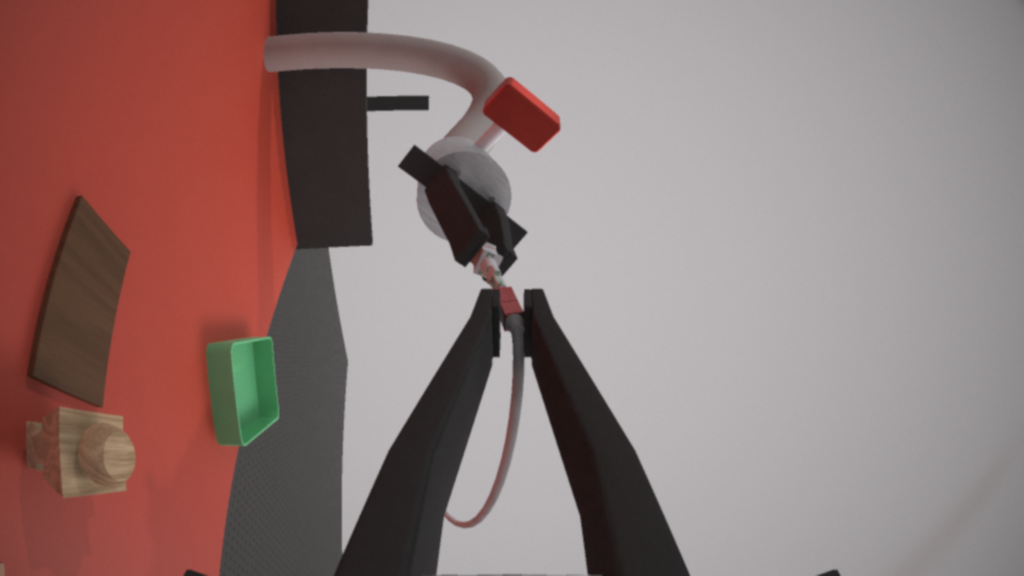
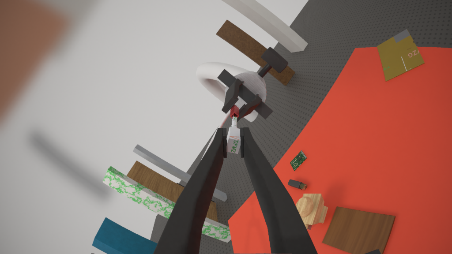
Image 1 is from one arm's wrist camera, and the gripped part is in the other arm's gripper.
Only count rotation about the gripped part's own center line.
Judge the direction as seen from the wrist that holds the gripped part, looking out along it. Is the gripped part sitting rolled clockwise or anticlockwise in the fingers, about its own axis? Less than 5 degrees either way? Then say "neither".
Clockwise
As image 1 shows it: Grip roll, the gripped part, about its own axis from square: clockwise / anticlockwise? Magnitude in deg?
Anticlockwise, 14 degrees
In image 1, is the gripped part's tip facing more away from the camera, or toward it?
Toward
